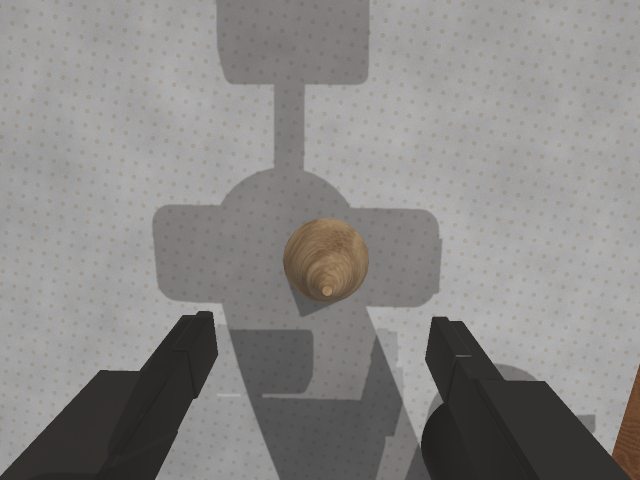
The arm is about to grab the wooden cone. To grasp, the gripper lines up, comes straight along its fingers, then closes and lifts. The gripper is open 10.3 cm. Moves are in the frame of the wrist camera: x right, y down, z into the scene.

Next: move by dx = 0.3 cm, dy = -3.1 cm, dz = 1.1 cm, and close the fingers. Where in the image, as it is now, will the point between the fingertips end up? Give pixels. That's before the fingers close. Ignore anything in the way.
(326, 270)

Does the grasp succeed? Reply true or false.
true
